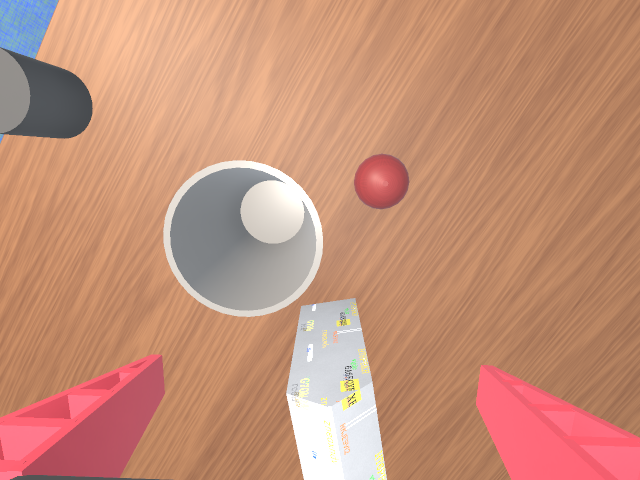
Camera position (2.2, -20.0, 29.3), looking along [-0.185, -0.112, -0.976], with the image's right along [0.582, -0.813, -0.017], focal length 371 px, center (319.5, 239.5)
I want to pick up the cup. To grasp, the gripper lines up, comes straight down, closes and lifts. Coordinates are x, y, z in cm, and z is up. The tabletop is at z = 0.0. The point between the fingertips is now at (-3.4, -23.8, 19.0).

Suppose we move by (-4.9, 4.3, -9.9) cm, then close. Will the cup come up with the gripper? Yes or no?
No

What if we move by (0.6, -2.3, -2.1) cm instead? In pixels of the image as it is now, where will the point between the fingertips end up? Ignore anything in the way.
(379, 367)

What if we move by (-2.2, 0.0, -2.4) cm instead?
(287, 384)

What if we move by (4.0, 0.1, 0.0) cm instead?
(398, 278)

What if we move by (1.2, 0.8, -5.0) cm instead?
(321, 282)

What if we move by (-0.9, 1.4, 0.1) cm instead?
(265, 378)

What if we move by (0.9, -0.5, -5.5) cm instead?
(342, 298)

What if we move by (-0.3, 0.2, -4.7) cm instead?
(313, 318)
